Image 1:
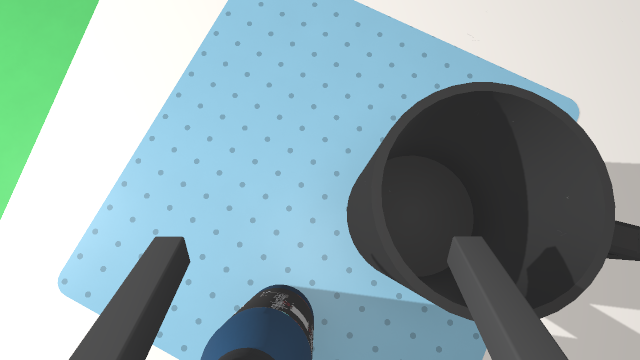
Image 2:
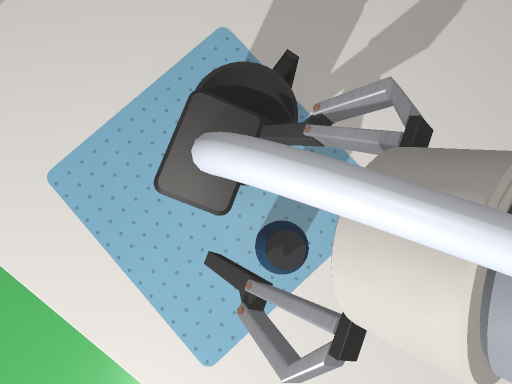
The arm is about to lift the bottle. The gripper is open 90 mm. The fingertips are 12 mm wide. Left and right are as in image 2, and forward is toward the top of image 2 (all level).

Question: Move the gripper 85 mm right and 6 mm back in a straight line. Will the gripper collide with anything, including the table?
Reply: Yes
